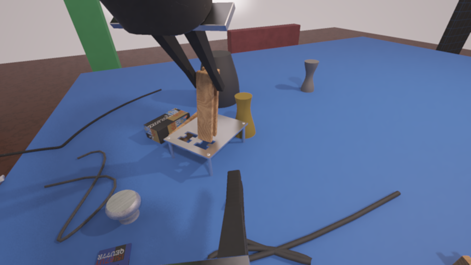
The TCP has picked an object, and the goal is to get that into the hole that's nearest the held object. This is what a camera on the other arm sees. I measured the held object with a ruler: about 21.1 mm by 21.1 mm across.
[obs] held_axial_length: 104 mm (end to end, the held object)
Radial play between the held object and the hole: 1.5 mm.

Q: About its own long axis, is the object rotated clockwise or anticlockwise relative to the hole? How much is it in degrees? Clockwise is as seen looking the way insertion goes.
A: Hard to tell from this view: somewhere between 5° clockwise and 24° anticlockwise. I'd look again from closer, or from another side.

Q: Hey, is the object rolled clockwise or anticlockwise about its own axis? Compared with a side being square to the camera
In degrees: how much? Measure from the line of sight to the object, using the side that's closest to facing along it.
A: Unclear from this view: somewhere between 34° clockwise and 5° clockwise. A closer look or another angle would help.

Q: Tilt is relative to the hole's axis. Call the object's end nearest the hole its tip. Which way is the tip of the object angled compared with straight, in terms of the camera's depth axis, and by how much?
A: Away from the camera, 6°

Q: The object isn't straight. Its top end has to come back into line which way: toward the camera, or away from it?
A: away

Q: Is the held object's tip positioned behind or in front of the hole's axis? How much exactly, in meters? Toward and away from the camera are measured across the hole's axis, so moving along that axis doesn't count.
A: Hard to tell from this view: probably between 0.002 m behind and 0.014 m behind. I'd look again from closer, or from another side.

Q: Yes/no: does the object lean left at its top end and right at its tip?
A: no

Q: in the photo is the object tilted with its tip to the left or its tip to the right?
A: left

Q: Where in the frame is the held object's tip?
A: (207, 136)

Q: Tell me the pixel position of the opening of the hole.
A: (204, 143)

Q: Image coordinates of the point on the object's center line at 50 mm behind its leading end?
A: (207, 108)

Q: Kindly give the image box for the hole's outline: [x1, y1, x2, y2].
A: [194, 137, 214, 149]

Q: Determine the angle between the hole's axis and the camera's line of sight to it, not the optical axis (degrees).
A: 54°

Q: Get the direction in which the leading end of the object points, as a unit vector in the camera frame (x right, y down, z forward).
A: [-0.09, 0.78, 0.62]

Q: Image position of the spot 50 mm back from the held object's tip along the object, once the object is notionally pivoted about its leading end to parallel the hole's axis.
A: (203, 106)

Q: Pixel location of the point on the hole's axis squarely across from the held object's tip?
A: (204, 139)

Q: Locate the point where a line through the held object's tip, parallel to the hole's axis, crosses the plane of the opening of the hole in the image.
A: (207, 140)
